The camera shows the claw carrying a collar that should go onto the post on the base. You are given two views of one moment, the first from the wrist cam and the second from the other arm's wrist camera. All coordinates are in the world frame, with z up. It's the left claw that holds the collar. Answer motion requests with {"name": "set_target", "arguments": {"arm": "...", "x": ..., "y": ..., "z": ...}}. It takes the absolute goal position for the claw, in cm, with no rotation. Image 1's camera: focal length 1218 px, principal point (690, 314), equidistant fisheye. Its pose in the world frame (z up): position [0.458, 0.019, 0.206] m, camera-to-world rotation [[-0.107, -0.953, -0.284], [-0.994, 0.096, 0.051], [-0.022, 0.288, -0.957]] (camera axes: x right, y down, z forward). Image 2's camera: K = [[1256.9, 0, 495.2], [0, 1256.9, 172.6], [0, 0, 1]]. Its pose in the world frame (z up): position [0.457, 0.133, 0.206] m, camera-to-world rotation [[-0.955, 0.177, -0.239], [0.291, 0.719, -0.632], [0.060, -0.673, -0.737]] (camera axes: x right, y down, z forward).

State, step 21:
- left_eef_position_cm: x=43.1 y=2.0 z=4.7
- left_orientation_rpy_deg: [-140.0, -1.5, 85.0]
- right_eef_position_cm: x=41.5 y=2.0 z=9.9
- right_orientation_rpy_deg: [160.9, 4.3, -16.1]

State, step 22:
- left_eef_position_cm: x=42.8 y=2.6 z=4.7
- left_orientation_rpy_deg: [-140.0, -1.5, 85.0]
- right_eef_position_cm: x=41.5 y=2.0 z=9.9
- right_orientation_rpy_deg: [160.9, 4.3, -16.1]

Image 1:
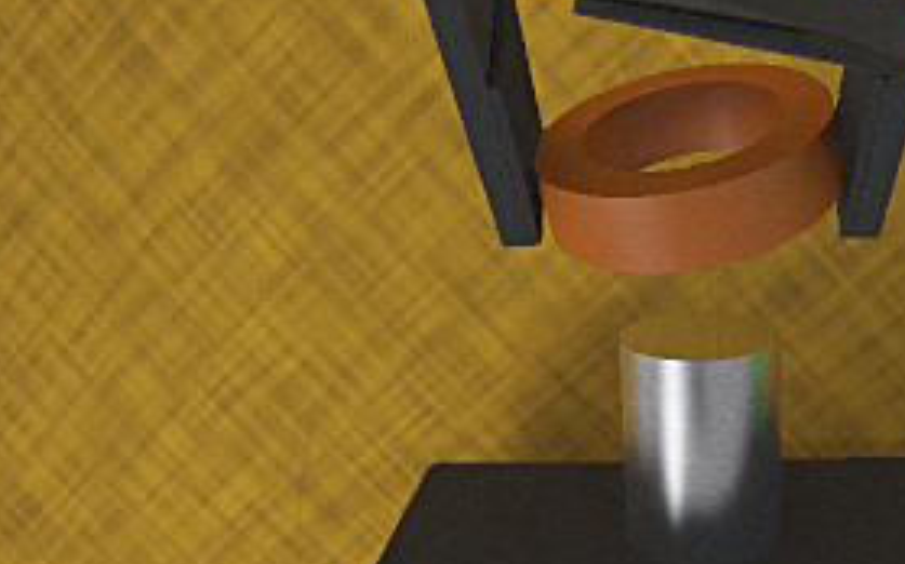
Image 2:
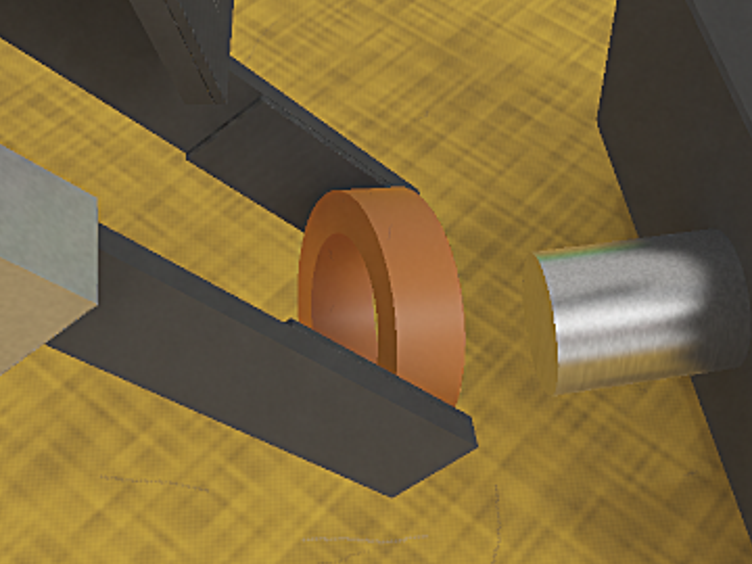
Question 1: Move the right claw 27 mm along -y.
{"name": "set_target", "arguments": {"arm": "right", "x": 41.5, "y": -0.7, "z": 9.9}}
